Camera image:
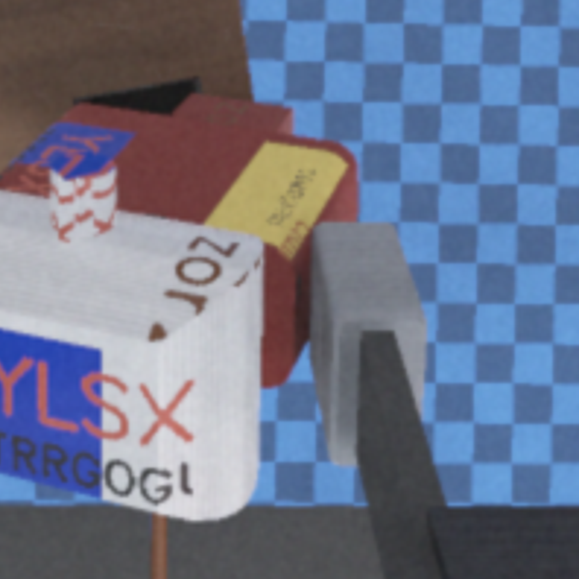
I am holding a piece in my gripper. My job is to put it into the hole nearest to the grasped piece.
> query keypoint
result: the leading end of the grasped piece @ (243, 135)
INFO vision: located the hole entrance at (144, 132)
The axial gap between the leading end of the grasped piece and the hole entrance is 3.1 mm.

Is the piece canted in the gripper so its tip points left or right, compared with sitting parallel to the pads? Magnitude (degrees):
Right, 22°
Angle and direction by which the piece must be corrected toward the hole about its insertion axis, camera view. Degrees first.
9° counterclockwise
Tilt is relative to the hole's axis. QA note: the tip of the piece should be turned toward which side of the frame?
Left
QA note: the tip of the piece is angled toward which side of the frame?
Right
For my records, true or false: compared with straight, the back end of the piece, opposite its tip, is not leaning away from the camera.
True
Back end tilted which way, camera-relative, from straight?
Toward the camera.
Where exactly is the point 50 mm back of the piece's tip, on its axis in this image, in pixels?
(94, 322)
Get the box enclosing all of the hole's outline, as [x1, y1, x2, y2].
[79, 82, 208, 182]
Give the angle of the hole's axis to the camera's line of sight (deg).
27°
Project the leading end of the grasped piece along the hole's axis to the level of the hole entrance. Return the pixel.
(239, 124)
